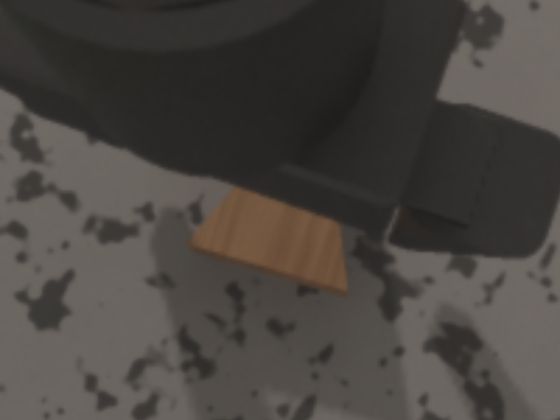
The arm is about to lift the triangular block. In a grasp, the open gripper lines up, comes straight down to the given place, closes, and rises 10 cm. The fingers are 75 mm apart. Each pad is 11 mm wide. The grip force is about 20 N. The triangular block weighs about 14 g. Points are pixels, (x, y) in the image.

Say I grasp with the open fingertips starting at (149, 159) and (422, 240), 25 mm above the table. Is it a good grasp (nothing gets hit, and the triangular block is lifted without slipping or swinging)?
No
